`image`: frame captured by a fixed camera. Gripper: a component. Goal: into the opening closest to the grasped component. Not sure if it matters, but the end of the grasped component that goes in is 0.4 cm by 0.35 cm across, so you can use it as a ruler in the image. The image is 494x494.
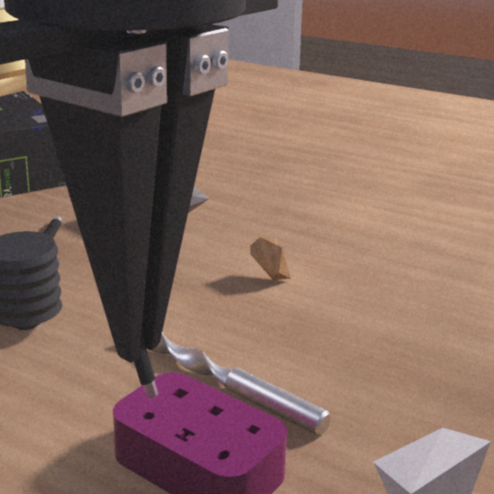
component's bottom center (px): (152,395)
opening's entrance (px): (148,415)
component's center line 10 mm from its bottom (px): (144,368)
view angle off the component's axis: 69°
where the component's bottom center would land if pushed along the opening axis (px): (153,417)
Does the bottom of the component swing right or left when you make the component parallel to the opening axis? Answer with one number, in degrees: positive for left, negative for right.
14
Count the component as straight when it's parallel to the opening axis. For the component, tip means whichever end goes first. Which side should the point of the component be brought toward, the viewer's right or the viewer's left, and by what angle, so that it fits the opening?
The viewer's left, 14°
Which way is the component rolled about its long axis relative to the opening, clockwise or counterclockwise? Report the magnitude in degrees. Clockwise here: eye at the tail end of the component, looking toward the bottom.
Can't tell exactly from this view: probably between 5° counterclockwise and 37° counterclockwise. A closer look or another angle would help.
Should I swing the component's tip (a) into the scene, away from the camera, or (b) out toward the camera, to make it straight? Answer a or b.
a
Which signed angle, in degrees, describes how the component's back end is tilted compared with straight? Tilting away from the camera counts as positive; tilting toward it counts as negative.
+14°
